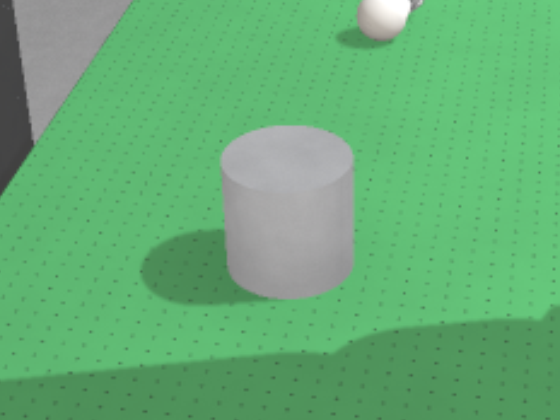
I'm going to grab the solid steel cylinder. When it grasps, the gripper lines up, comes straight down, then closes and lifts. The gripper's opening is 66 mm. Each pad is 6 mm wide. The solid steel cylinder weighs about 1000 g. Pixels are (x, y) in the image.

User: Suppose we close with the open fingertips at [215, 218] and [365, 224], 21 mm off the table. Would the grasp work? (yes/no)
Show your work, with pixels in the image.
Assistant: Way in: clear.
The fingers overlap it by 33 mm from their tips.
Width at the pads: 56 mm
Once gripped, the pads press on it head-on.
Weight: about 1000 g
Center of mass: [288, 210], 1 mm horizontally from the middle of where it's gripped
The pads can hold that.
Answer: yes
